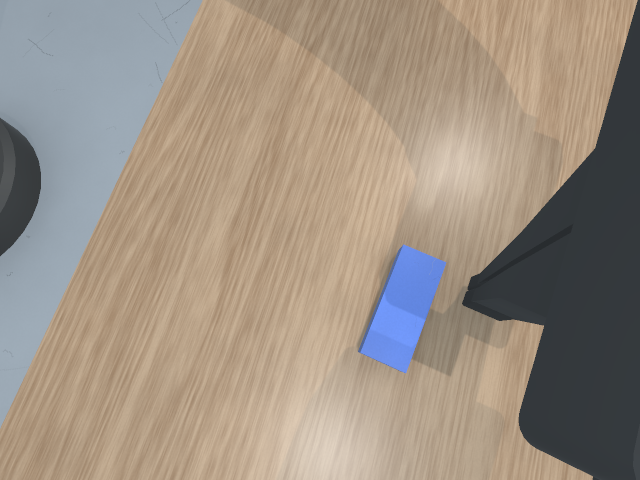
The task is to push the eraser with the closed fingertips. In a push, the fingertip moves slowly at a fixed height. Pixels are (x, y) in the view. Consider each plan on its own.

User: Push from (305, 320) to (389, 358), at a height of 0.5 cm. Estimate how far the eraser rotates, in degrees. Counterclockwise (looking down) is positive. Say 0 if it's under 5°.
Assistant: 37

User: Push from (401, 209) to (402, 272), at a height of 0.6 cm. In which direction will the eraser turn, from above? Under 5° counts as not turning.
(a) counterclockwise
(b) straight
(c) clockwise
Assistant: b

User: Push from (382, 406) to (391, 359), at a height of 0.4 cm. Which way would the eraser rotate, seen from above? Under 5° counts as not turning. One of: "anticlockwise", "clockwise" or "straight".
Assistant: straight

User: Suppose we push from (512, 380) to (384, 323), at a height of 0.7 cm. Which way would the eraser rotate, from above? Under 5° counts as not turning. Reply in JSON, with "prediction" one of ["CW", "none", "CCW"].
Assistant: {"prediction": "CW"}

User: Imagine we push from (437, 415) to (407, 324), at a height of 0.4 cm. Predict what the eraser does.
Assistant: It slides, and turns clockwise by about 20° (seen from above).

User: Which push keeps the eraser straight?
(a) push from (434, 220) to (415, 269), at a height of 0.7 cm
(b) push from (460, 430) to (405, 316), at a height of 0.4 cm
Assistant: (a)
